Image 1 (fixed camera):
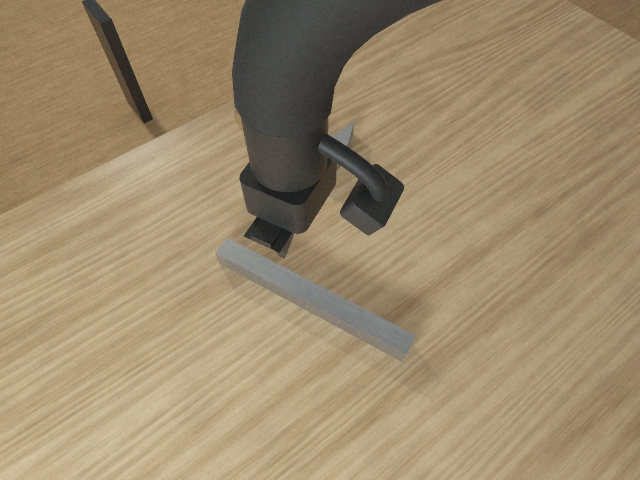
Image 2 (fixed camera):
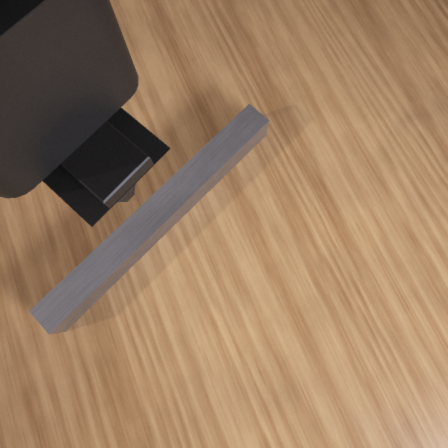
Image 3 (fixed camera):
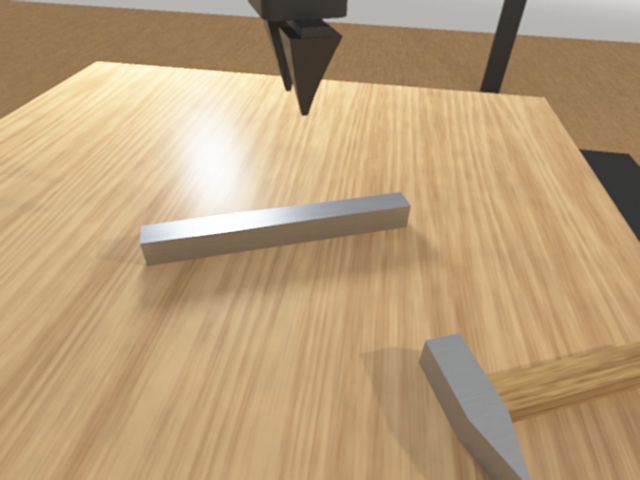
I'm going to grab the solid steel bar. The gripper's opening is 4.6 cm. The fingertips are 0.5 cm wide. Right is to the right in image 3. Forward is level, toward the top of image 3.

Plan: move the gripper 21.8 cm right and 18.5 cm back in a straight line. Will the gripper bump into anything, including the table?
No
